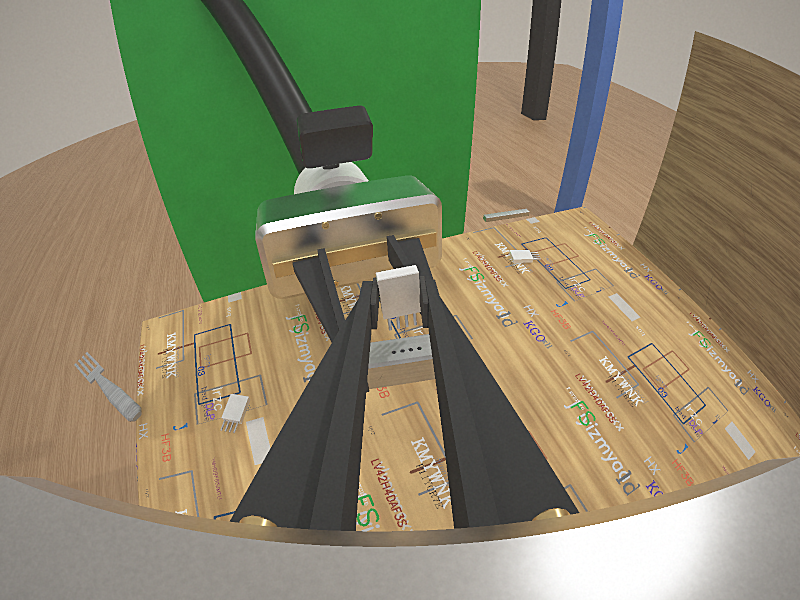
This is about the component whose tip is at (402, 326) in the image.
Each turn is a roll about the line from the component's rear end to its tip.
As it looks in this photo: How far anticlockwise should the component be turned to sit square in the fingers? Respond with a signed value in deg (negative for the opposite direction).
-11

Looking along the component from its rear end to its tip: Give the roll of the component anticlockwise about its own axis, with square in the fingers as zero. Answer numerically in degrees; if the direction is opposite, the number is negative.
11
